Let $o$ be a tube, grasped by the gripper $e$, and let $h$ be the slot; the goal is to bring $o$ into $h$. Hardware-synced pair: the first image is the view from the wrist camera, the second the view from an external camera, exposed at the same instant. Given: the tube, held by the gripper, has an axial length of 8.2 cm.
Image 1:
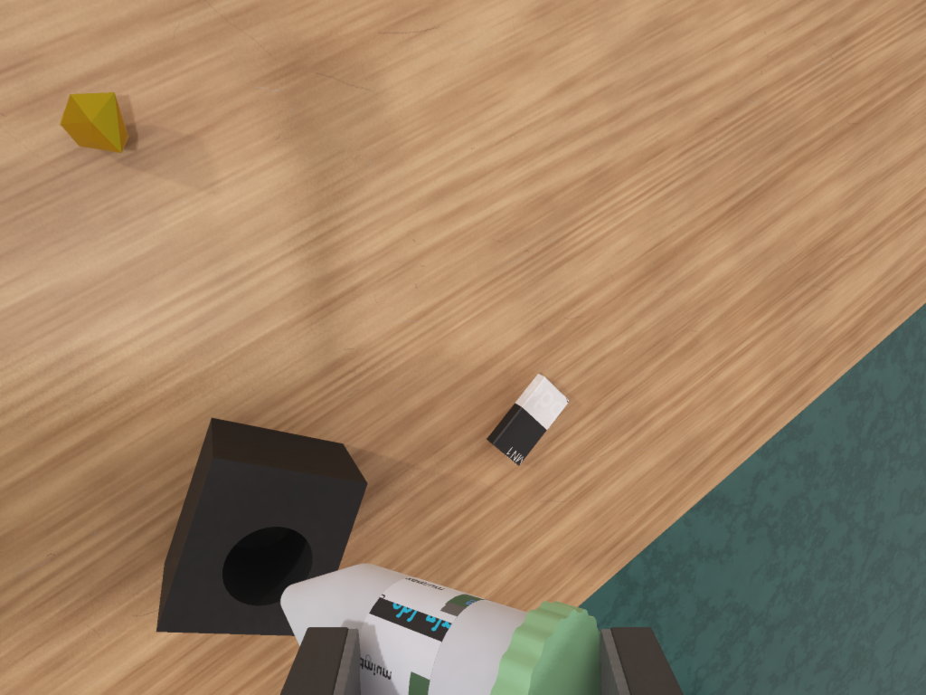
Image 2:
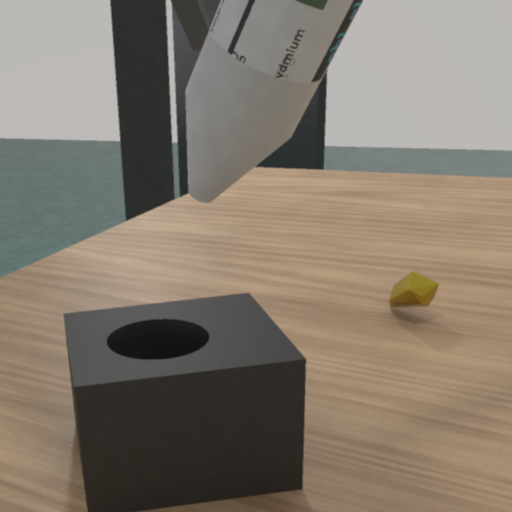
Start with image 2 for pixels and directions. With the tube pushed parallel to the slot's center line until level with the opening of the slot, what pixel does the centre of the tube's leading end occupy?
[204, 329]
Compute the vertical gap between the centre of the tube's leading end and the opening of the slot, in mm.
38.6 mm
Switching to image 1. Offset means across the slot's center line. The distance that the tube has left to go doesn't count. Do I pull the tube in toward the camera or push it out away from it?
Push it out away from the camera, 13.4 mm.
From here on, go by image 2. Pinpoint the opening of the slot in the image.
[157, 338]
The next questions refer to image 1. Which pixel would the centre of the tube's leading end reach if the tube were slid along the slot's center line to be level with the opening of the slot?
[275, 527]
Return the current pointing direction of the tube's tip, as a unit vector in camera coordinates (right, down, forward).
[-0.79, 0.02, 0.61]
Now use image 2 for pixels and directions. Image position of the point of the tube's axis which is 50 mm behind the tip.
[286, 9]
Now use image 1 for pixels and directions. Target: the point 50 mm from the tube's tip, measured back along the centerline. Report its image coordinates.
[432, 656]
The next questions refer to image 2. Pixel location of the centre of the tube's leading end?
[200, 194]
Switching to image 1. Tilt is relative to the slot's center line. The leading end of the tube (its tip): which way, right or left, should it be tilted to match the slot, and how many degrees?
Right, 29°
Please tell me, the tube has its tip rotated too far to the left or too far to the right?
Too far to the left.
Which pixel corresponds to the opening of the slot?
[268, 566]
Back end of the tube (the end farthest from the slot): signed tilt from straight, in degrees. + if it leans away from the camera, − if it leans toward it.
-7°
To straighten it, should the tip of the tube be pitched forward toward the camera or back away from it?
The tip should be pitched forward toward the camera.
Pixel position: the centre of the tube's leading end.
[291, 597]
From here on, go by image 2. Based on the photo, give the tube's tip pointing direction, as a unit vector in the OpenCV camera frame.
[-0.30, 0.68, 0.67]
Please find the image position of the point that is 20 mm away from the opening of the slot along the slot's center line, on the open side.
[153, 270]
